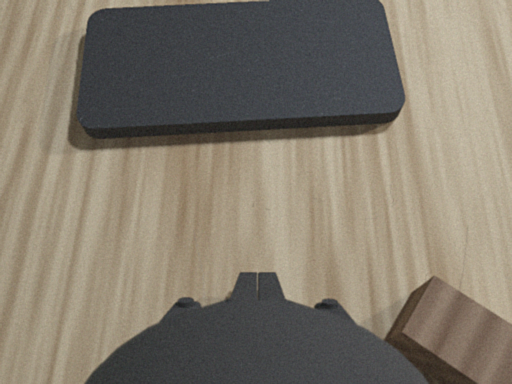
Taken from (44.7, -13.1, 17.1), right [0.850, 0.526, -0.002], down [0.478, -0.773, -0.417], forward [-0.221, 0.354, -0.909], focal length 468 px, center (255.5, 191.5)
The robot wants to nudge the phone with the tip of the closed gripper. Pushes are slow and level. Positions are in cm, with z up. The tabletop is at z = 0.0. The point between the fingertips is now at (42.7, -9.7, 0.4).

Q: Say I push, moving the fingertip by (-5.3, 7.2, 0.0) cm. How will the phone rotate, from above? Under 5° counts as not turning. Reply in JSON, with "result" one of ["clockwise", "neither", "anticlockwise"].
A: {"result": "neither"}

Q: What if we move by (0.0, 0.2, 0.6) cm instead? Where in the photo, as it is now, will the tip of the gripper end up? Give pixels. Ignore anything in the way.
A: (260, 276)

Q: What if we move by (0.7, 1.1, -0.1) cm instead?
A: (290, 270)

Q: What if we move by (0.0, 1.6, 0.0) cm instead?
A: (280, 249)

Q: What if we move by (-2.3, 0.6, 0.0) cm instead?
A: (214, 241)

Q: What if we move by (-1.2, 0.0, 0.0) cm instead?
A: (229, 268)
